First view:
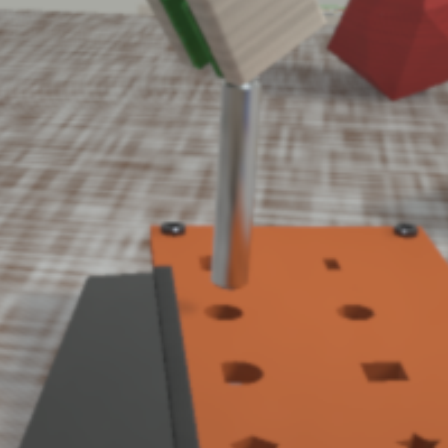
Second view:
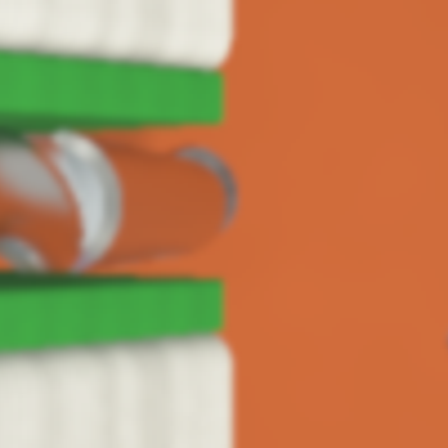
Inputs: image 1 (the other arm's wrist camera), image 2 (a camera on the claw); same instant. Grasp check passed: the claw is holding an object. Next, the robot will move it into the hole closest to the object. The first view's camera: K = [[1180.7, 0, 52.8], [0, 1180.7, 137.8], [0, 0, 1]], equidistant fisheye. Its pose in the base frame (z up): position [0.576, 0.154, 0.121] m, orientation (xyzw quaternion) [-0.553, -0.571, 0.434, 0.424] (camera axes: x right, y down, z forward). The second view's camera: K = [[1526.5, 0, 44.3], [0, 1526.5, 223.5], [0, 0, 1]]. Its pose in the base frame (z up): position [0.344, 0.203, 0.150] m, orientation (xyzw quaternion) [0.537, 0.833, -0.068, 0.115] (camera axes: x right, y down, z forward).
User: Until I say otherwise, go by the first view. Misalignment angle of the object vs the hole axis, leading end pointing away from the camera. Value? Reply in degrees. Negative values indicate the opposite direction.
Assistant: -1

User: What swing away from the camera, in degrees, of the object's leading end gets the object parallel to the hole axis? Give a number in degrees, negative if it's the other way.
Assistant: 1

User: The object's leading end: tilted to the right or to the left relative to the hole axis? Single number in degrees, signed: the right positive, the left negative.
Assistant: -1

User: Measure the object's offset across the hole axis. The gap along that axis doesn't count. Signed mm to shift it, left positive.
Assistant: 0.9 mm

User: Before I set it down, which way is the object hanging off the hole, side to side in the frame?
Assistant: Right

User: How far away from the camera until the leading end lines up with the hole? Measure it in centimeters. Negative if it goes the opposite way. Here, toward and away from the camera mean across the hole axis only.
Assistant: 0.05
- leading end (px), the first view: (229, 284)
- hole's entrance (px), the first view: (223, 312)
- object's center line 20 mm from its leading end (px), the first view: (235, 190)
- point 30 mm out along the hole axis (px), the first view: (230, 173)
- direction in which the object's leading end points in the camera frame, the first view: [-0.01, 0.97, 0.26]
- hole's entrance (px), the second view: (188, 195)
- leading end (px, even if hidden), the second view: (179, 206)
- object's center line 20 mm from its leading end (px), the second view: (130, 205)
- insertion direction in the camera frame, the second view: [0.26, -0.01, 0.96]
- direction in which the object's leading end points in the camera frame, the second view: [0.25, -0.01, 0.97]
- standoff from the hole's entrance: 0.66 cm
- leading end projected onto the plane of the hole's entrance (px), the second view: (193, 206)
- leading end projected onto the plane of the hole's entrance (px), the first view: (227, 313)
